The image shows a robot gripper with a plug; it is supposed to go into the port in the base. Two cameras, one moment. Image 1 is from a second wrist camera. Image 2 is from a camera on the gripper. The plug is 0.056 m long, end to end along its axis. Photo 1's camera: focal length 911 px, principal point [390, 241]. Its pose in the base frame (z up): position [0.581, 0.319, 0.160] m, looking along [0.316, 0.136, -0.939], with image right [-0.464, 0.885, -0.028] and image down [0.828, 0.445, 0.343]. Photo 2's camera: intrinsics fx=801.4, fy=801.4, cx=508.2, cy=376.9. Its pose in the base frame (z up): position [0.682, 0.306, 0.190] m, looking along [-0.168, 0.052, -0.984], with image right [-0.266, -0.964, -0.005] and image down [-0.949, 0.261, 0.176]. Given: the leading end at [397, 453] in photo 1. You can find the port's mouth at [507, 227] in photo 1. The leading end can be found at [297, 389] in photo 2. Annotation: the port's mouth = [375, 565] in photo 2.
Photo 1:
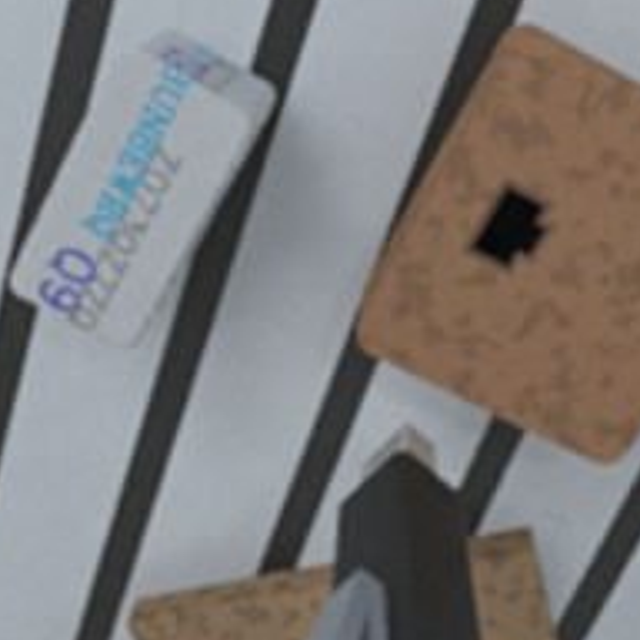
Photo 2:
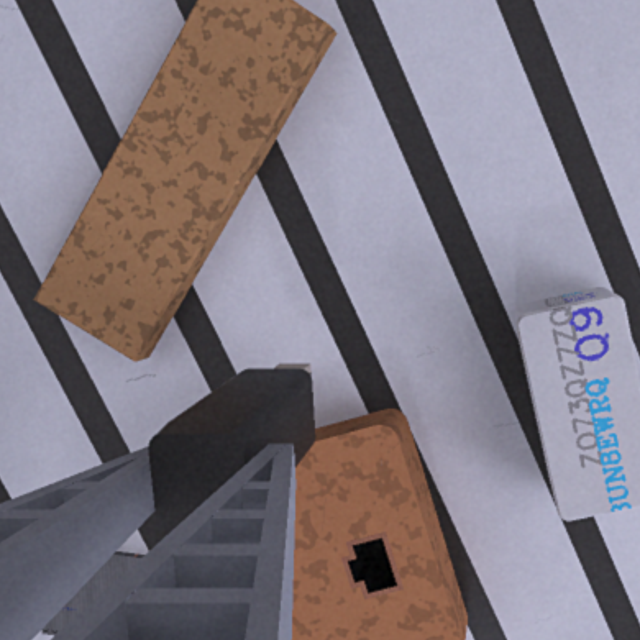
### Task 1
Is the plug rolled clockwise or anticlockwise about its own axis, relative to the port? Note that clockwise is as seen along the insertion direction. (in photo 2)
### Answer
clockwise

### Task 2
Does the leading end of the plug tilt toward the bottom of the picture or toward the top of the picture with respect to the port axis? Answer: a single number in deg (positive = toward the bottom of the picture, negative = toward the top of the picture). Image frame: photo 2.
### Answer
-3

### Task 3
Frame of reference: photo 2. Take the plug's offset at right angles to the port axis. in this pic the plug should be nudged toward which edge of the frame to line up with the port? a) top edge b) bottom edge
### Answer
b

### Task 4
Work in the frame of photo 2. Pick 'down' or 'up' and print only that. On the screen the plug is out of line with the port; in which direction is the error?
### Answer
up

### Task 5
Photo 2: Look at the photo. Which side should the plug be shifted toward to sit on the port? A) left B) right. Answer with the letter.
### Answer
B

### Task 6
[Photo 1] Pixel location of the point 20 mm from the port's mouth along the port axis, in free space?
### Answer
[520, 273]

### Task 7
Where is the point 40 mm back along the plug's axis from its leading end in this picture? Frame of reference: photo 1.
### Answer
[402, 609]

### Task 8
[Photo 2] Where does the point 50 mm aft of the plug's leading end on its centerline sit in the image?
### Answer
[214, 469]

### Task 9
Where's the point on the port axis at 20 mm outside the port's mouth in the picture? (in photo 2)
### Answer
[358, 605]

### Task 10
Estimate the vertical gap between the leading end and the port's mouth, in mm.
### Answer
4.4 mm

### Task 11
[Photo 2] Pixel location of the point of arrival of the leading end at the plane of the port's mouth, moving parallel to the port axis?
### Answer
[302, 385]

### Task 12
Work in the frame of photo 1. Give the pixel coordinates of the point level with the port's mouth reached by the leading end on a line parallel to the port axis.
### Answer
[398, 440]

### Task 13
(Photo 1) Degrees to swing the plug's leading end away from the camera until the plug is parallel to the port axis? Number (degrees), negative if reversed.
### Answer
-2

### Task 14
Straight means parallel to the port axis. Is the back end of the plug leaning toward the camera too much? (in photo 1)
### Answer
Yes
